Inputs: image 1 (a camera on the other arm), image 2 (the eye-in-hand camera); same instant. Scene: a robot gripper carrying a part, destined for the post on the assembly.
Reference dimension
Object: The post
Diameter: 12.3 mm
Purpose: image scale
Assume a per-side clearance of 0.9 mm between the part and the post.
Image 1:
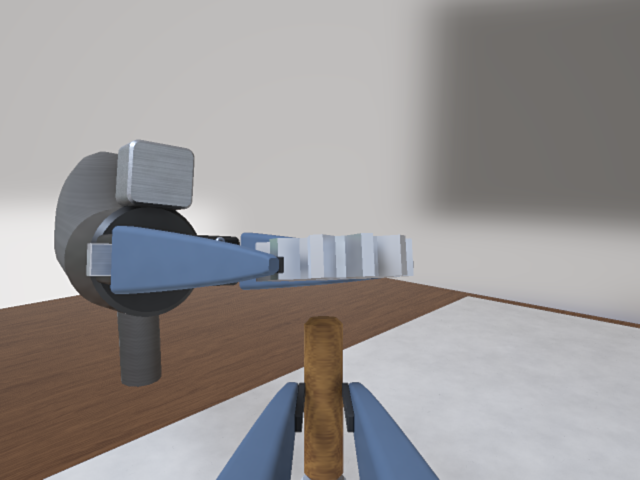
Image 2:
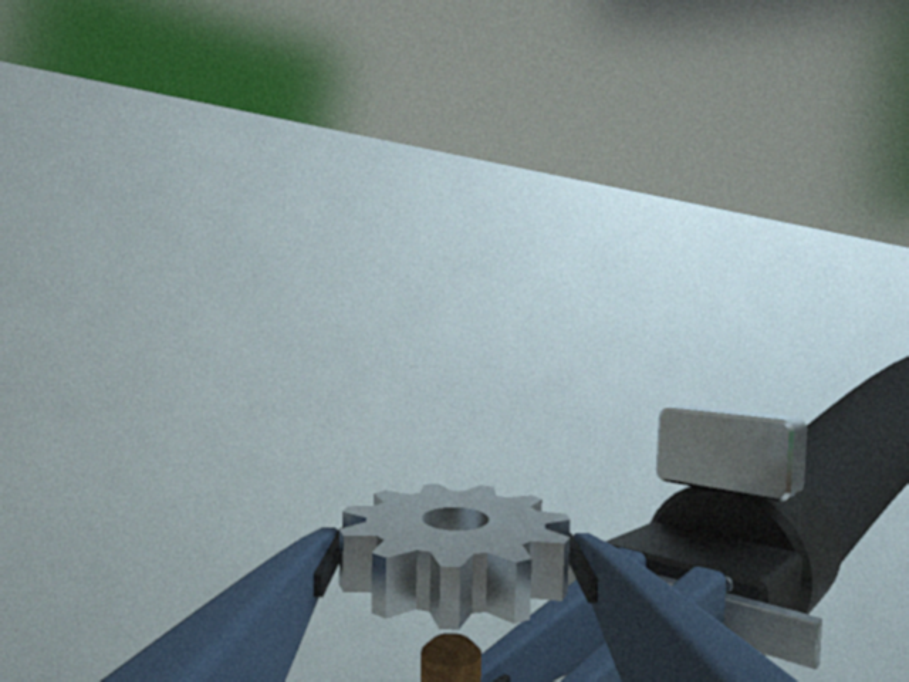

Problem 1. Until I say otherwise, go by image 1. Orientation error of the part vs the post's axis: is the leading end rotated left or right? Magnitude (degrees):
2° right

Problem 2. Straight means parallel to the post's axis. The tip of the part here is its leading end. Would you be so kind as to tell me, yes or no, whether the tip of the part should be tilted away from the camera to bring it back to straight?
Yes

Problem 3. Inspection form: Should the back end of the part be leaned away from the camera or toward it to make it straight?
The back end should be leaned 2° toward the camera.

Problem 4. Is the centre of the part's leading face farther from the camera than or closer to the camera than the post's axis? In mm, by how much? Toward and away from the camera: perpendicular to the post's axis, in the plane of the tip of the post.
5 mm closer

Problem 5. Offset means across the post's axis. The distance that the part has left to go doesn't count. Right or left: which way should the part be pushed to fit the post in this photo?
It should be pushed to the left.
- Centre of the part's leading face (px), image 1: (334, 278)
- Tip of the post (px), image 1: (323, 317)
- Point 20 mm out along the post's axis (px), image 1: (323, 254)
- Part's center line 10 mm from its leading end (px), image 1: (333, 246)
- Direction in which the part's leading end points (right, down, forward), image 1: [0.04, 0.99, -0.10]
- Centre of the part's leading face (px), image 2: (454, 571)
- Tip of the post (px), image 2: (451, 642)
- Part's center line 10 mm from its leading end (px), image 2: (455, 524)
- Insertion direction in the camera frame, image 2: [-0.02, 1.00, 0.04]
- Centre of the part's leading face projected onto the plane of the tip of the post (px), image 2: (452, 629)
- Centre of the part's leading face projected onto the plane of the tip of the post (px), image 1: (334, 318)
